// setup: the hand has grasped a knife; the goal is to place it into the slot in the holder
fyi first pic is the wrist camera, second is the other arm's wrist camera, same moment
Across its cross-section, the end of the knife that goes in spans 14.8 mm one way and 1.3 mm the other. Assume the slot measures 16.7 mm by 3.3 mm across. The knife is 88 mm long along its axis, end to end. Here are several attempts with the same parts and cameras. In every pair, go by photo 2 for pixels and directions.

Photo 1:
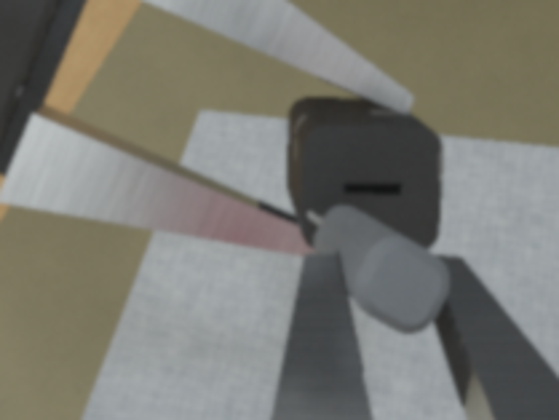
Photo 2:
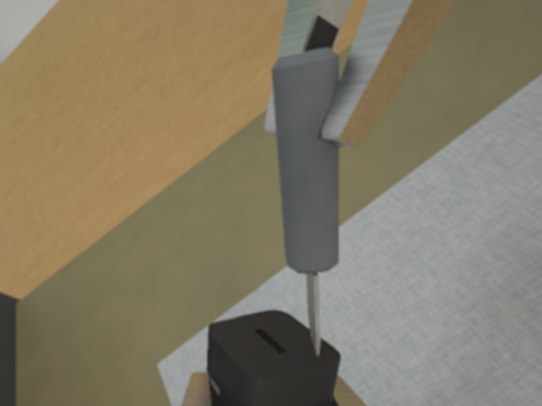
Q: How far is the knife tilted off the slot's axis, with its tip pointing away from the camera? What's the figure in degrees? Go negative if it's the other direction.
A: 8
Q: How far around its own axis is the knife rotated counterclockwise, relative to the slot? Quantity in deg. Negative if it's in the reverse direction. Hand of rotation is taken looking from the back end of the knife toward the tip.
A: -29
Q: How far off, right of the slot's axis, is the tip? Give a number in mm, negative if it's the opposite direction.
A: 15
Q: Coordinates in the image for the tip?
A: (314, 344)
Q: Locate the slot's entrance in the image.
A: (269, 340)
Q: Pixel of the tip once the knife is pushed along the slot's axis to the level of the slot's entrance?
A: (312, 354)

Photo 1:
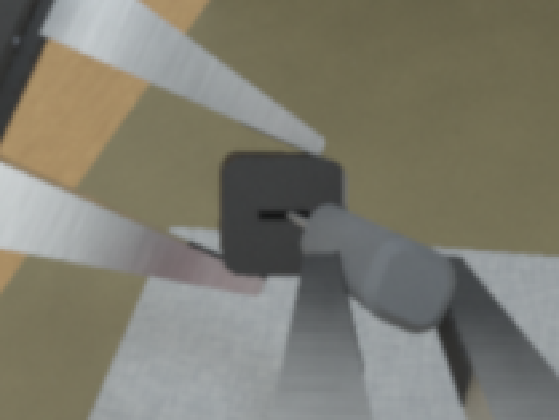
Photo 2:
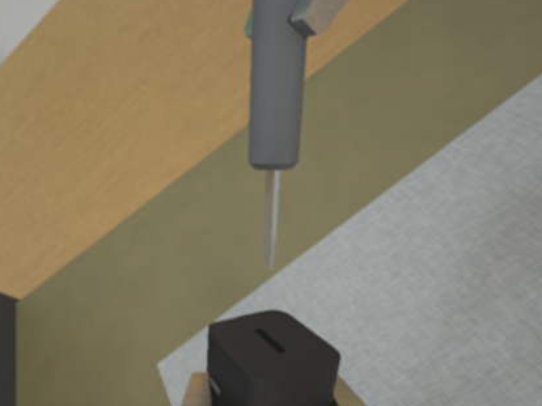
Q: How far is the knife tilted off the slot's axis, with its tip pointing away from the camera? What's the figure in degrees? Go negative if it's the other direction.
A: -4
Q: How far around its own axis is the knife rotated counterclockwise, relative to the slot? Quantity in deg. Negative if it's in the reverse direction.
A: -23
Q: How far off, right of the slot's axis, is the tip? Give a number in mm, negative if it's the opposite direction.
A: -4
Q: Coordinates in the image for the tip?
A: (267, 264)
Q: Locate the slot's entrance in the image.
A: (269, 340)
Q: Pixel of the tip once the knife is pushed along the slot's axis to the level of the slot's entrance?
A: (260, 336)
